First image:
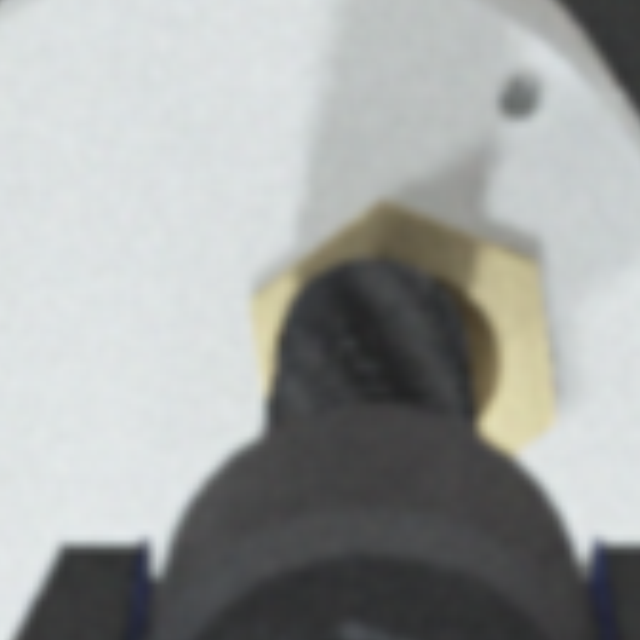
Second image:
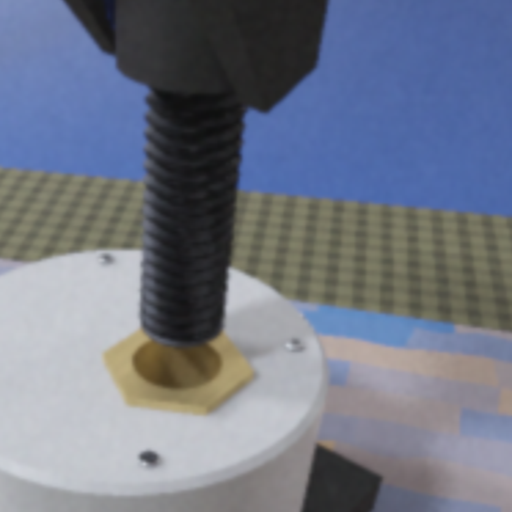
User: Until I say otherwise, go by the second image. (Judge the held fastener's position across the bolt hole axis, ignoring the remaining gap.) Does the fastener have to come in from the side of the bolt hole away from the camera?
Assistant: Yes
